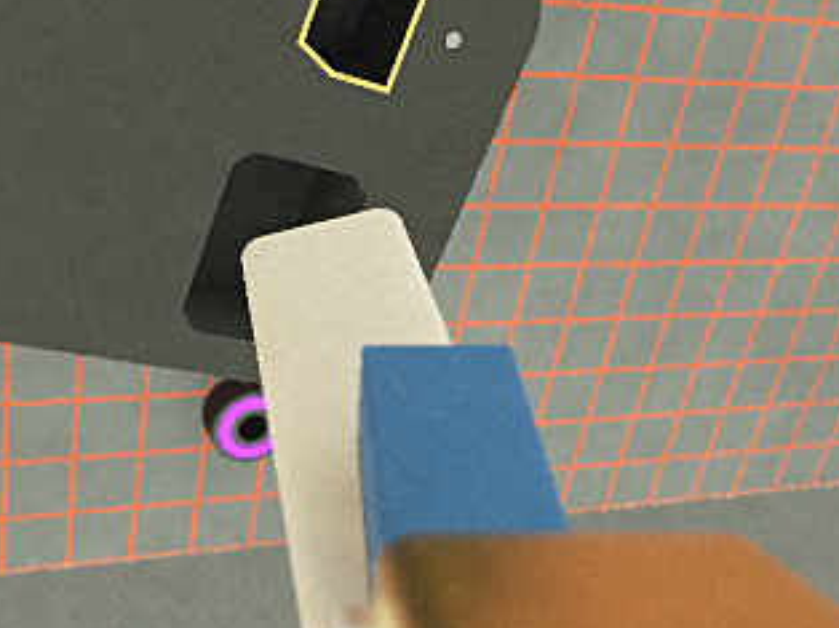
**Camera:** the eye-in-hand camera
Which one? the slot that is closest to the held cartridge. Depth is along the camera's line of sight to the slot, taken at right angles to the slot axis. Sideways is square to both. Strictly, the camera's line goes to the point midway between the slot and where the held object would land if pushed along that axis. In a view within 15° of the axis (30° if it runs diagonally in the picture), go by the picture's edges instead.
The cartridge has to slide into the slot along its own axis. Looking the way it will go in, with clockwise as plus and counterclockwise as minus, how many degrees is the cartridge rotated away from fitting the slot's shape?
-34°
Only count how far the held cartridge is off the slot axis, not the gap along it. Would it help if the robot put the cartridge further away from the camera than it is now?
Yes
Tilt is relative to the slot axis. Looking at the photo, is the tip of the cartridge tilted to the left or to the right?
To the right.
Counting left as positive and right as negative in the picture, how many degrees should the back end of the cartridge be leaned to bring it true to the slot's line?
-12°
